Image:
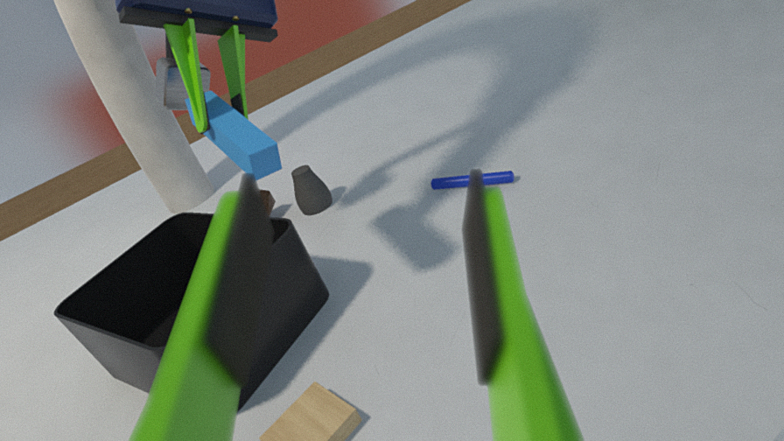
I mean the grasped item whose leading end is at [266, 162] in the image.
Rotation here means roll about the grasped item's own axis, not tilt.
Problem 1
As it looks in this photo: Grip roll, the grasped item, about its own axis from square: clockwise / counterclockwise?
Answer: Counterclockwise
